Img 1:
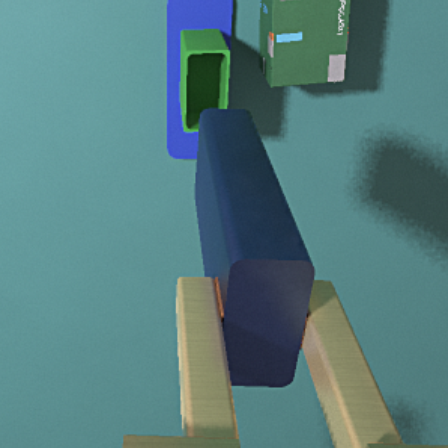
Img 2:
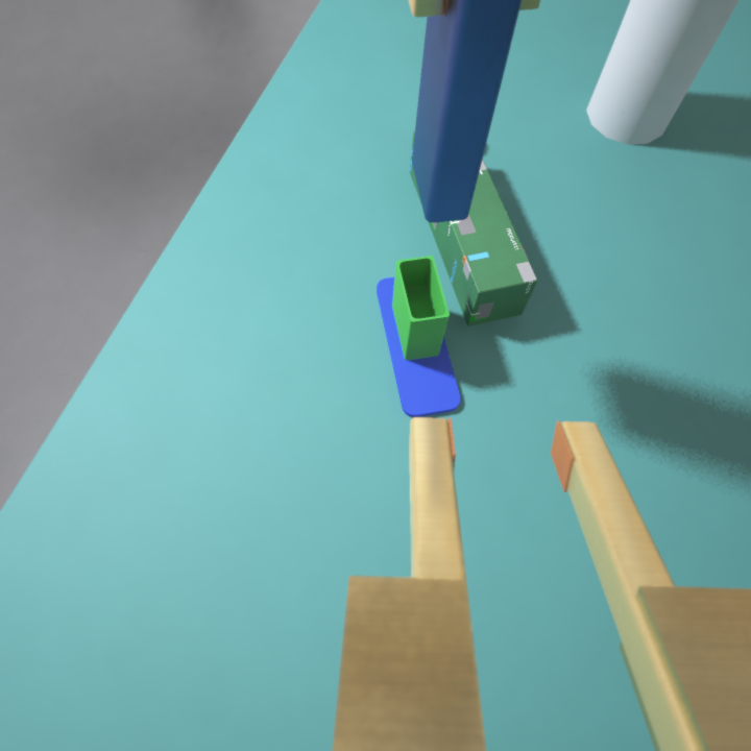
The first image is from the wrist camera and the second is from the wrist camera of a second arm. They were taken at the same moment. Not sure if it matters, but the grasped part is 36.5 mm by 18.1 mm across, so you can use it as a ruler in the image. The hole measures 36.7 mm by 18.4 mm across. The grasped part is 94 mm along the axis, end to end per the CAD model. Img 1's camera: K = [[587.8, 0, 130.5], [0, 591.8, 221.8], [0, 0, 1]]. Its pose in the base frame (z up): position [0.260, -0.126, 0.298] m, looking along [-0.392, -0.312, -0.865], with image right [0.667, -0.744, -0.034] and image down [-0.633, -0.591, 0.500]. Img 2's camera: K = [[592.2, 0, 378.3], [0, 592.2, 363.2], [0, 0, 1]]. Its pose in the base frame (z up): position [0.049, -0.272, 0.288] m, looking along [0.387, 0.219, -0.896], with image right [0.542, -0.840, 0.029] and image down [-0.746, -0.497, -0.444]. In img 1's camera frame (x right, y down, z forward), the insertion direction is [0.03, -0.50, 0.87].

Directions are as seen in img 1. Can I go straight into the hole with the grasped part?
Not yet. Turn the grasped part 2 deg counterclockwise, as seen from its tail end. Then guide it straight in.
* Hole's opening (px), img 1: (205, 92)
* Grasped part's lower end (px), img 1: (221, 157)
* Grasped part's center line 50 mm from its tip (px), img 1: (239, 228)
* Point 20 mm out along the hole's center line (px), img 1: (209, 106)
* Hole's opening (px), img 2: (422, 287)
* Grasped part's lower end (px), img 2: (439, 187)
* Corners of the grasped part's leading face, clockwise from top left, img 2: (410, 156), (452, 152), (470, 219), (426, 223)
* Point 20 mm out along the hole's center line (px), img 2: (426, 265)
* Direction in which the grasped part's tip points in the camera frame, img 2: [-0.03, 0.44, 0.90]
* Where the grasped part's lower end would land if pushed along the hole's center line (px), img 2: (422, 287)
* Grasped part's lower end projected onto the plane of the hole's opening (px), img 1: (206, 92)
